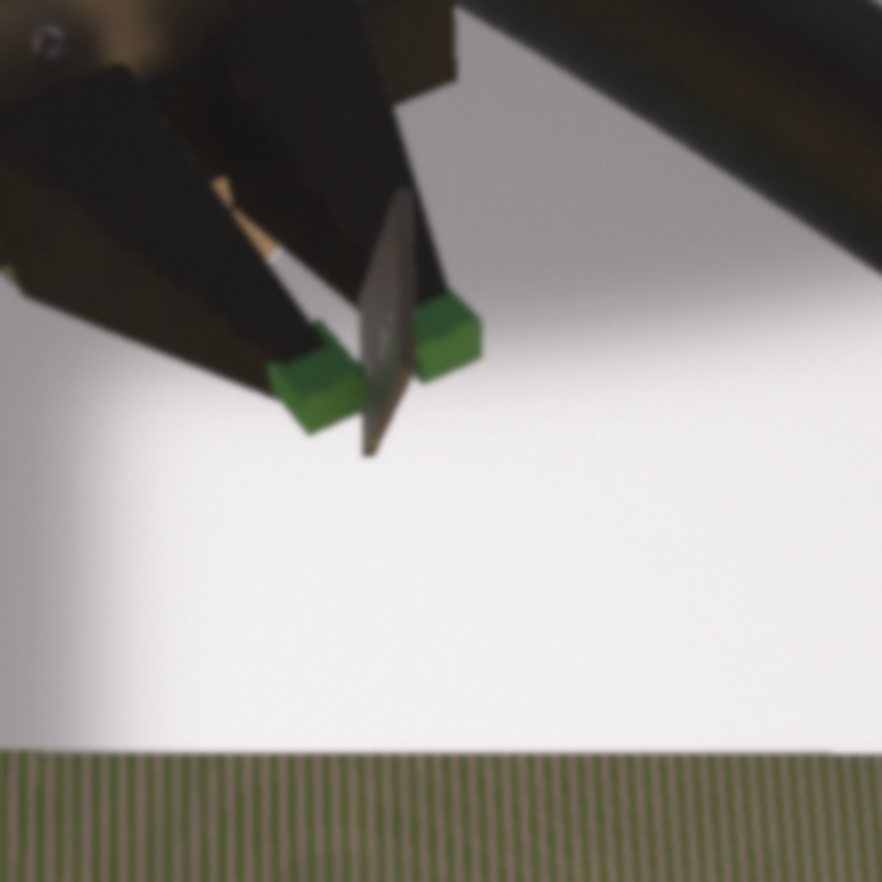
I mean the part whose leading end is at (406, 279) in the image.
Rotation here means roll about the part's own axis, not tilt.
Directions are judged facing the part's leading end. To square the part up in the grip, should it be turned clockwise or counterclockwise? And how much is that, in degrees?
counterclockwise, 27°
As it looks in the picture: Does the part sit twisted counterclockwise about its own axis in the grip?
no
